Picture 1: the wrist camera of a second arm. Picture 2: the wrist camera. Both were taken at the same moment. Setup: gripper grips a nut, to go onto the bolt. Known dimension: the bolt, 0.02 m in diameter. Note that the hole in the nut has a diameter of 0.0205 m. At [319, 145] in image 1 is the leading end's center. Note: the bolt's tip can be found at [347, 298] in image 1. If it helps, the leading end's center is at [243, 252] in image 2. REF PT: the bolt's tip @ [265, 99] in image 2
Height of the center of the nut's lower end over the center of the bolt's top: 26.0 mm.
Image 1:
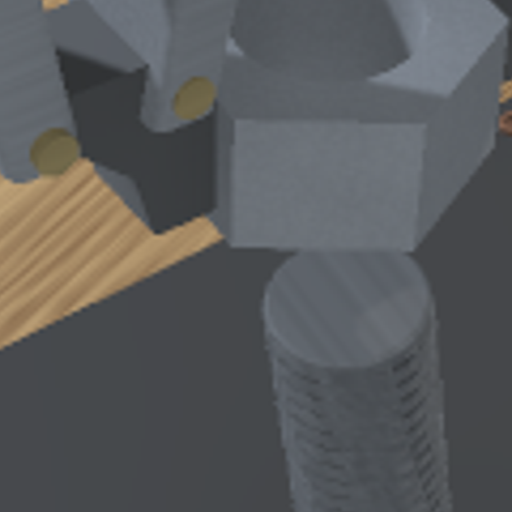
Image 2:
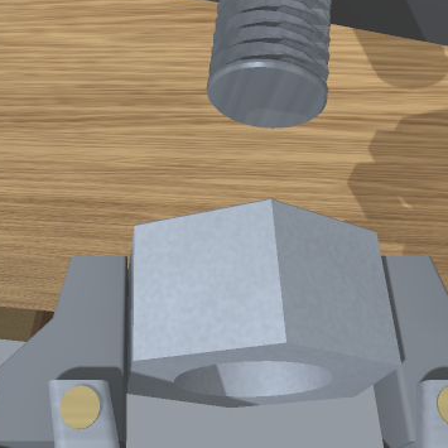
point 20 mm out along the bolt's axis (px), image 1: [333, 178]
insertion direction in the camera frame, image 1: [0.07, 0.53, 0.85]
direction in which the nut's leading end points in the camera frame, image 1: [-0.05, 0.62, 0.79]
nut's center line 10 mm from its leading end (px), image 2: [249, 324]
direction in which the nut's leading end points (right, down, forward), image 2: [0.00, -0.82, 0.57]
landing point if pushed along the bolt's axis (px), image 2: [258, 98]
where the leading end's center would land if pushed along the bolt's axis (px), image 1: [338, 303]
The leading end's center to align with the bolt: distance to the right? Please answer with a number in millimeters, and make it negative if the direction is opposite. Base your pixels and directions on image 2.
1
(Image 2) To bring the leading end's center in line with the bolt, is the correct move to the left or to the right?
right
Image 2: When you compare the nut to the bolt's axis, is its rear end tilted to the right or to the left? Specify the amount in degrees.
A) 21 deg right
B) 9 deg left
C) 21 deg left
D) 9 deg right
D
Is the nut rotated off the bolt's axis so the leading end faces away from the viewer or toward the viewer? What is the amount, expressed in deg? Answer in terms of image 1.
5 deg toward
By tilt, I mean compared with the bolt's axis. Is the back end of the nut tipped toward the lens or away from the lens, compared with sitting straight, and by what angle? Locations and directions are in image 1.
Away from the lens, 5°
